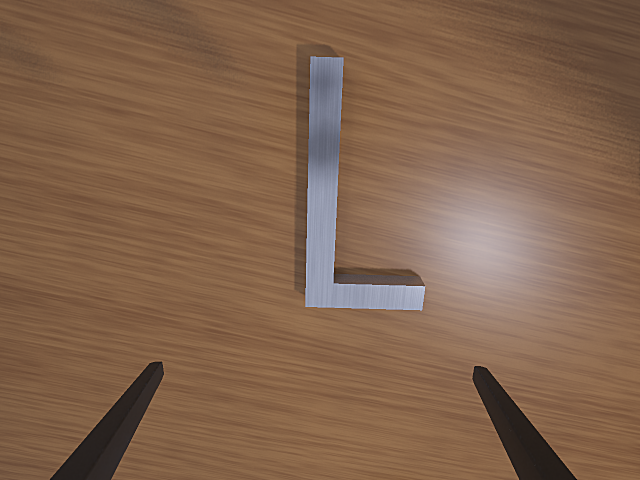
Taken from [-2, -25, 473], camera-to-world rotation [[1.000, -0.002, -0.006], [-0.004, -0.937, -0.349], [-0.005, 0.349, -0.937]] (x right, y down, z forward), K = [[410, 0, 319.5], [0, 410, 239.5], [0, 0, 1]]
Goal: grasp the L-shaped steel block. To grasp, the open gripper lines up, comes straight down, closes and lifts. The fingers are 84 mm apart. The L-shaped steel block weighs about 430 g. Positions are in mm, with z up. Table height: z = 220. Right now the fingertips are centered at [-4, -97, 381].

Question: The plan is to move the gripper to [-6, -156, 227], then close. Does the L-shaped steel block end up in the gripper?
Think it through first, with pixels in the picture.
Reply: Open fingertips: [255, 294] and [380, 296]
Their height above the table: 7 mm
Way in: a finger hits the L-shaped steel block at [382, 303].
Answer: No.
